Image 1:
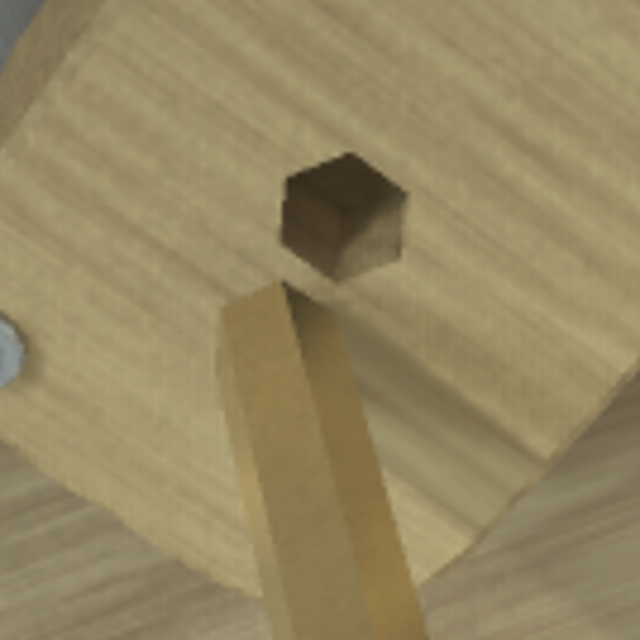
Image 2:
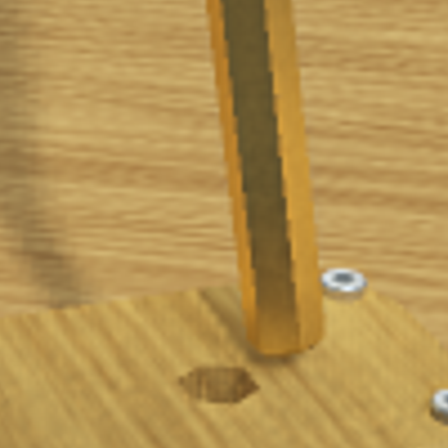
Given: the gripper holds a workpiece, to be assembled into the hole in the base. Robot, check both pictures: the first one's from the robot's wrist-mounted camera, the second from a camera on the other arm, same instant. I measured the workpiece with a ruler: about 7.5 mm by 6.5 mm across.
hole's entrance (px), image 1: (343, 218)
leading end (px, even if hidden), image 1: (273, 337)
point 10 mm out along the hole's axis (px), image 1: (335, 302)
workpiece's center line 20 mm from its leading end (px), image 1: (320, 521)
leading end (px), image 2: (286, 342)
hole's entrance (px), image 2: (218, 384)
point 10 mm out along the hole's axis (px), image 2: (222, 287)
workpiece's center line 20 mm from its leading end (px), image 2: (263, 134)
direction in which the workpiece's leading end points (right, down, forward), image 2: [0.09, 0.85, 0.52]
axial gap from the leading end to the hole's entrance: 3.0 mm
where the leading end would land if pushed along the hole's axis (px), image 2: (285, 371)
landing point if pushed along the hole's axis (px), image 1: (277, 312)

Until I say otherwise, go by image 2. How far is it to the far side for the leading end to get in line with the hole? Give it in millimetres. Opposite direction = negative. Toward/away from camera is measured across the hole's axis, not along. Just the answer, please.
-3.1

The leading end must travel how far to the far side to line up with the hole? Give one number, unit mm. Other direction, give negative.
-3.1

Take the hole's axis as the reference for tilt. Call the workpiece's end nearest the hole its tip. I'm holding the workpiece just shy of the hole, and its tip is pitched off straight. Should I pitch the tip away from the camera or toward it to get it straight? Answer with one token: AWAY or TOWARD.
AWAY

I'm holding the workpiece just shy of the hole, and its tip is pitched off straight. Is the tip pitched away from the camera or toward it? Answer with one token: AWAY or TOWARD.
TOWARD

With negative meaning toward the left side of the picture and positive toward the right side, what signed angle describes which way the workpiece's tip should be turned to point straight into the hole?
-9°

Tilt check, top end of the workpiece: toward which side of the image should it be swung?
Right

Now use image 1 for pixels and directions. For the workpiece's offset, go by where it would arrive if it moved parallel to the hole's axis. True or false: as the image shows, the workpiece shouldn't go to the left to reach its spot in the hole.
True
